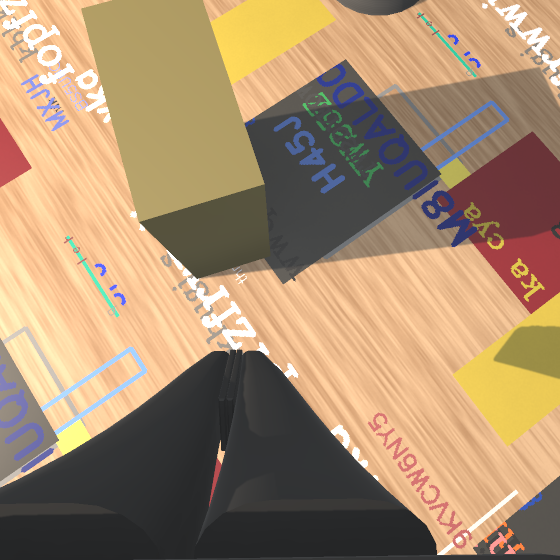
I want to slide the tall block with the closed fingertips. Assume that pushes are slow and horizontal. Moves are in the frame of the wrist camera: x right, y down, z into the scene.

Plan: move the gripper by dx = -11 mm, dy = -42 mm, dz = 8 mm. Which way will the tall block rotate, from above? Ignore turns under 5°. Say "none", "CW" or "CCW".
none
